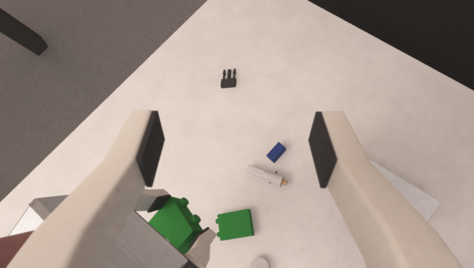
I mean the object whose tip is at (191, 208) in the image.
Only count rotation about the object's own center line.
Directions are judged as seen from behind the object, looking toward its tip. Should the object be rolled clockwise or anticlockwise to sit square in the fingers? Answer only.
Clockwise
